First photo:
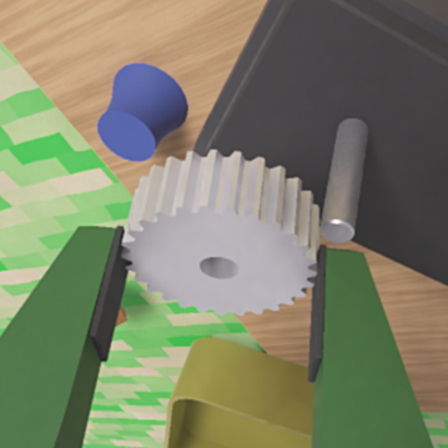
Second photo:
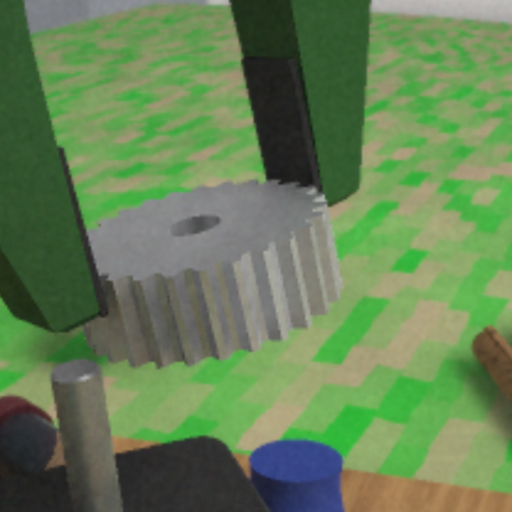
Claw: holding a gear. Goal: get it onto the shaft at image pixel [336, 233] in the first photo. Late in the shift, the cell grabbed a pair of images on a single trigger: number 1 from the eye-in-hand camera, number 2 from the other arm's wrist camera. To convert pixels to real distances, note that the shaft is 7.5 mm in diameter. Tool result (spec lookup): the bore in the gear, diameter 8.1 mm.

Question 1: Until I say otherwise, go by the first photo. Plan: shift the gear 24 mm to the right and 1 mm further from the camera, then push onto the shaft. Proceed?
Not yet. Swing the gear's rear end 7° to the left and 3° nearer to the camera, pivoting on its leading end. Then make that move, and push it straight on.
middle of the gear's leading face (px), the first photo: [226, 215]
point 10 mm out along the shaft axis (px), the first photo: [330, 269]
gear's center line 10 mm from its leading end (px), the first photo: [221, 254]
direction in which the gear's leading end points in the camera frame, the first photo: [0.09, -0.85, 0.52]
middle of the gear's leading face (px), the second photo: [213, 307]
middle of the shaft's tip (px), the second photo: [74, 368]
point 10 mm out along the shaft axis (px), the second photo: [64, 304]
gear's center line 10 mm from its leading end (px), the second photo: [198, 246]
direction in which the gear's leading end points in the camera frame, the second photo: [0.20, 0.81, 0.55]
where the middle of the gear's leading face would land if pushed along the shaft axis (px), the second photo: [214, 322]
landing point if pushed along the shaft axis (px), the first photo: [229, 206]

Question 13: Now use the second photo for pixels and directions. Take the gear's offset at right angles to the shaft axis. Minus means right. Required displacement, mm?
21 mm

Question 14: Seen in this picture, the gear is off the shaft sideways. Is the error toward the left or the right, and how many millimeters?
Toward the right, 21 mm

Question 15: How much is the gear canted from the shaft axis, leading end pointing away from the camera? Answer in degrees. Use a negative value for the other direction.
1

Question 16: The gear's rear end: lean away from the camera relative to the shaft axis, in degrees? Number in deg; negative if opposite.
-1

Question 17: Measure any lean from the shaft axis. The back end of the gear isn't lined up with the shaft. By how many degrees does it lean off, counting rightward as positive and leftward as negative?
-7°

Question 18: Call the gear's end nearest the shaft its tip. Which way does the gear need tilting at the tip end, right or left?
Left
